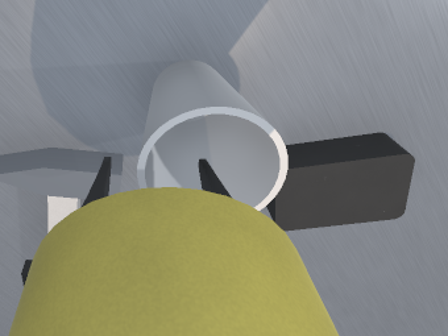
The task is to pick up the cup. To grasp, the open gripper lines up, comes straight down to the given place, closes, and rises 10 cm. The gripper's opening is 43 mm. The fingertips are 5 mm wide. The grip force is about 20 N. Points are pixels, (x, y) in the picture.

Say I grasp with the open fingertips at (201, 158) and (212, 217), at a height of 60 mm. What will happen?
It's held firmly, and lifts cleanly.
